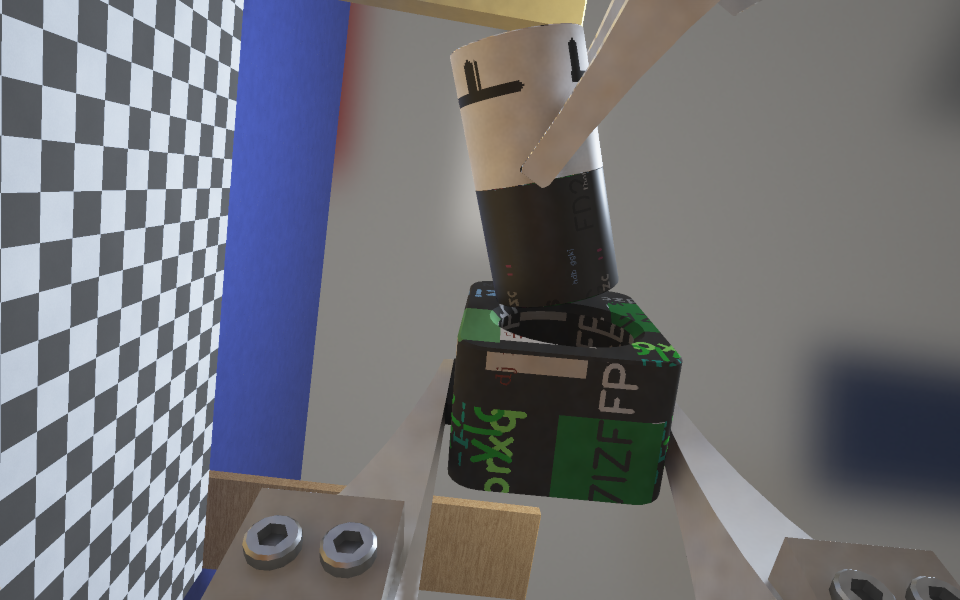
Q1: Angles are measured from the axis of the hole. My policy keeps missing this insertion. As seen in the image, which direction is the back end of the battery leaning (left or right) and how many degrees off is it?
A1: Left, 15.4 degrees

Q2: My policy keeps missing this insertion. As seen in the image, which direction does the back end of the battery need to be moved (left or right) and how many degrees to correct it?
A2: Right, 15.4 degrees

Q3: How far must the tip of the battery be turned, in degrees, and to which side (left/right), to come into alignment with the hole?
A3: 15.4 degrees, left

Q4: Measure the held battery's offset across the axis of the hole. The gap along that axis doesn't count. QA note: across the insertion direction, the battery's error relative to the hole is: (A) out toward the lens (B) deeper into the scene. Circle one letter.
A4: B

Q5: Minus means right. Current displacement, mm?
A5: 2.7 mm

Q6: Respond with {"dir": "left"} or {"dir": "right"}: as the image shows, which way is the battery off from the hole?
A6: {"dir": "left"}

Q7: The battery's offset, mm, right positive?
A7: -2.7 mm
